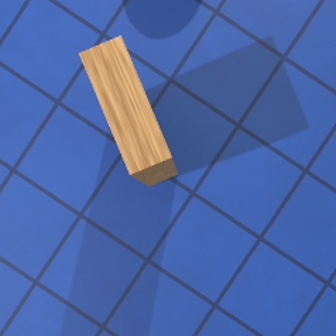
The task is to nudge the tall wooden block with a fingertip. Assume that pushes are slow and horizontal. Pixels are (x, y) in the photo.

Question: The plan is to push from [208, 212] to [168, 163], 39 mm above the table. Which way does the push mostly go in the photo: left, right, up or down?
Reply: up

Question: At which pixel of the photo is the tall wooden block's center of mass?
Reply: [137, 125]

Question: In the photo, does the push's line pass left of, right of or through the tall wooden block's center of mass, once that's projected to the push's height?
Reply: Through it

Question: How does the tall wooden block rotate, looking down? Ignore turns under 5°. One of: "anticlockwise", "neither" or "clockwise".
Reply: neither
